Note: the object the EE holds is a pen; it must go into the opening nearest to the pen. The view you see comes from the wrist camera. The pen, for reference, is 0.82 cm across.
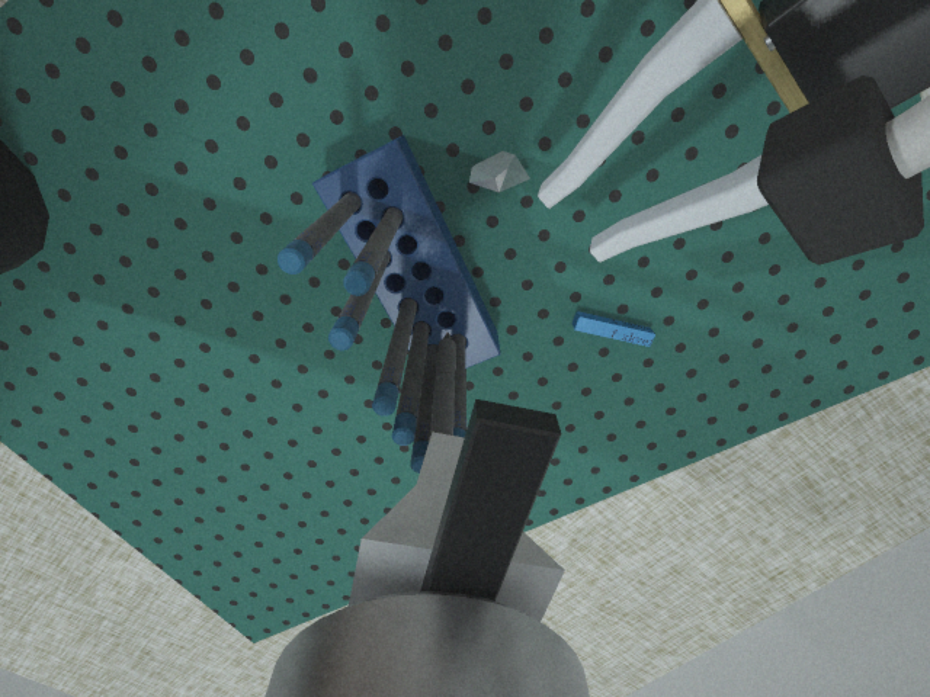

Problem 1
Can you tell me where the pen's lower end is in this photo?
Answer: (447, 332)
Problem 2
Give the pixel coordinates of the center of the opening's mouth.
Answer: (446, 320)
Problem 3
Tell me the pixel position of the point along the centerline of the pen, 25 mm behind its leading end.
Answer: (446, 356)
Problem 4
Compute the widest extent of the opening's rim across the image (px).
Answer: 18
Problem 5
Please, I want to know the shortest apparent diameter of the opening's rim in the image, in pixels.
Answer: 17
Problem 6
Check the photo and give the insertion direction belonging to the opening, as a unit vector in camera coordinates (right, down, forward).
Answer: [-0.01, -0.46, 0.89]
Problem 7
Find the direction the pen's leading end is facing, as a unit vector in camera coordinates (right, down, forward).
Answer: [-0.01, -0.46, 0.89]
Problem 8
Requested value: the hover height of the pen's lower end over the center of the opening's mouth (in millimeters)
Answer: 12
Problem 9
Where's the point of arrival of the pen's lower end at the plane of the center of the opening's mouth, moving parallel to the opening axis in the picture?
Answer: (448, 322)
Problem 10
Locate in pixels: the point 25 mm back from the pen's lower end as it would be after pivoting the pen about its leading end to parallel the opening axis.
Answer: (446, 356)
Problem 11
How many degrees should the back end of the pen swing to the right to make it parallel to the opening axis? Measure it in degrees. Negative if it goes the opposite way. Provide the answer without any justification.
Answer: 0.0
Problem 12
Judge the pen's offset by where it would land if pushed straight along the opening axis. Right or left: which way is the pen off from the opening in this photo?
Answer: It's off to the right.
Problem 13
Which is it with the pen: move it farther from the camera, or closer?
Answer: Move it closer to the camera, 1 mm.
